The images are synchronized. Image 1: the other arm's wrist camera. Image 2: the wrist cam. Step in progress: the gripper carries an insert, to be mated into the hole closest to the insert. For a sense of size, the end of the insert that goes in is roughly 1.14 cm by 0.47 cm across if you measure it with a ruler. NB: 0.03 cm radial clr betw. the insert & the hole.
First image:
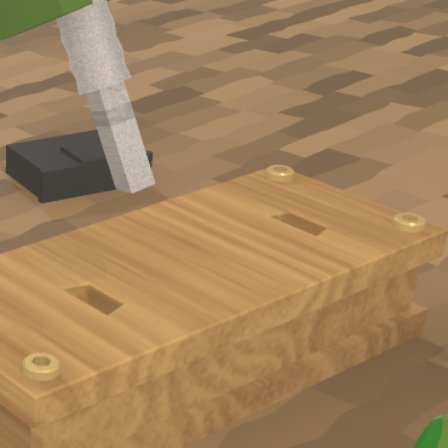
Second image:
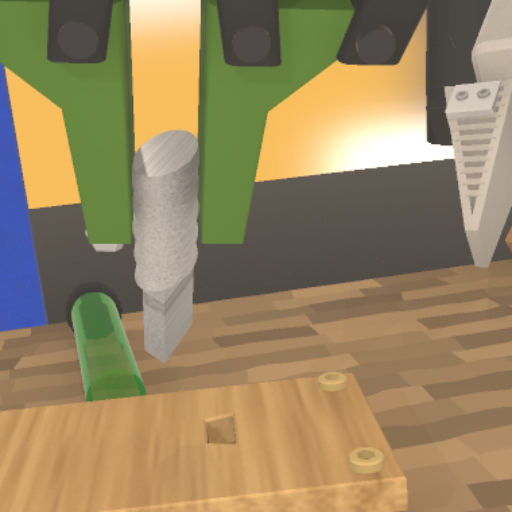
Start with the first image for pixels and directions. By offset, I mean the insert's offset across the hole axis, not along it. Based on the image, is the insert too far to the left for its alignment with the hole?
No

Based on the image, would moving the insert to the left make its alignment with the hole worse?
No

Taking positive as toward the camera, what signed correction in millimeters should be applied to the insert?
+6 mm

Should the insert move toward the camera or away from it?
toward

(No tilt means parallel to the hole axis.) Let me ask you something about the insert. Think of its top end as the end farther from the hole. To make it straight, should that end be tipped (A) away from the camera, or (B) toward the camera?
B

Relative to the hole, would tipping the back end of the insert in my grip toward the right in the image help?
Yes

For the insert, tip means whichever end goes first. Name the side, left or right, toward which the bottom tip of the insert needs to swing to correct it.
left

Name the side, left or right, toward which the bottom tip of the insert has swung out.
right
